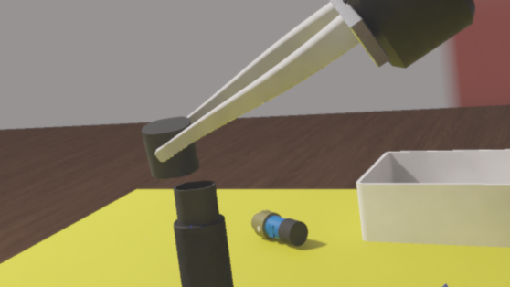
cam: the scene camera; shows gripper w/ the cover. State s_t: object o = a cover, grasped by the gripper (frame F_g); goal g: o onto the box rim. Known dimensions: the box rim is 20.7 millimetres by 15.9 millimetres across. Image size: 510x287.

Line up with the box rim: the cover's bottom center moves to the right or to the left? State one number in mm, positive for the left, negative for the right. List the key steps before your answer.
Bottom at (175, 169), box rim at (194, 185)
Gap along the axis ≈ 3.2 mm
Pushed straight on, it lands at (176, 175)
Its miss has a component of 16.1 px to the left
Scale that way ≈ 1.99 px/mm
Offset = 16.1 / 1.99 = 8.1 mm
=> -8.1
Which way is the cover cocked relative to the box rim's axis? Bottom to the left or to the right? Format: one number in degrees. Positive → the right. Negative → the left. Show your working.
Bottom at (175, 169)
20 mm back along its center line: (168, 134)
If it were straight, that would be at (170, 132)
The difference has a component of 2.9 px to the left
At about 1.95 px/mm, that's 2.9 / 1.95 = 1.5 mm
Its tail end leans asin(1.5 / 20) = 4° that way, so its bottom points to the right
=> 4
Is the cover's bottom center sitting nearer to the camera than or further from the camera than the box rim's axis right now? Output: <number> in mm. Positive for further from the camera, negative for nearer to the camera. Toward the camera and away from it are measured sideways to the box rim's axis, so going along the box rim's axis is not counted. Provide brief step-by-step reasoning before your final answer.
Bottom at (175, 169), box rim at (194, 185)
Gap along the axis ≈ 3.2 mm
Pushed straight on, it lands at (176, 175)
Its miss has a component of 12.0 px further from the camera
Scale that way ≈ 0.47 px/mm
Offset = 12.0 / 0.47 = 25.5 mm
=> 25.5
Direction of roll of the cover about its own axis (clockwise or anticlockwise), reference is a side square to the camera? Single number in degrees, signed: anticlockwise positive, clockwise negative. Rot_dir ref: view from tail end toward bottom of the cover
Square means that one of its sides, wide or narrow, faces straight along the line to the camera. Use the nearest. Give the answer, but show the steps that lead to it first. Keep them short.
Across its bottom, its midline runs from (152, 173) to (199, 166)
Square to the camera, that would run from (152, 175) to (199, 164)
So it's rolled about 11° clockwise
=> -11
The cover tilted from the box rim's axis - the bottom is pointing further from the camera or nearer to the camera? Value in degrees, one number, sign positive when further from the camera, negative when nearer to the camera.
11
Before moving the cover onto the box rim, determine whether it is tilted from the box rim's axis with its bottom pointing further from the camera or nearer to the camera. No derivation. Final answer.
Further
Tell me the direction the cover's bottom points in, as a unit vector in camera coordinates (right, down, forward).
[0.19, 0.94, 0.30]
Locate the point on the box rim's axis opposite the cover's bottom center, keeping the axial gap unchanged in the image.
(193, 179)
